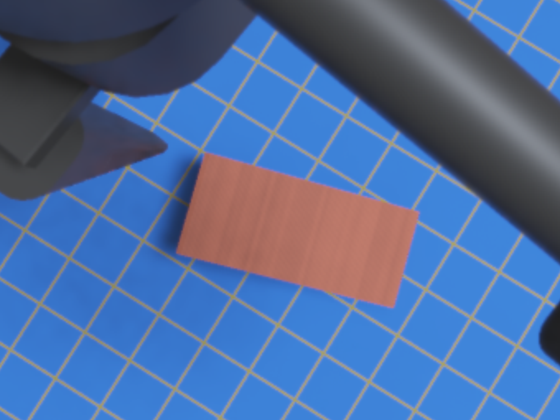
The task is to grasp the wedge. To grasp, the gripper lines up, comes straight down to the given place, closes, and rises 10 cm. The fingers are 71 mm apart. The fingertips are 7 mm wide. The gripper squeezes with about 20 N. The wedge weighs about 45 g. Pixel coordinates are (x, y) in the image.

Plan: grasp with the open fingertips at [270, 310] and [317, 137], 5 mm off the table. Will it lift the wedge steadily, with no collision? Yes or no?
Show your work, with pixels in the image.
Way in: clear.
The fingers overlap it by 12 mm from their tips.
Width at the pads: 39 mm
Once gripped, the pads press on it head-on.
Weight: about 45 g
Center of mass: [276, 225], 6 mm horizontally from the middle of where it's gripped
The pads can hold that.
Answer: Yes
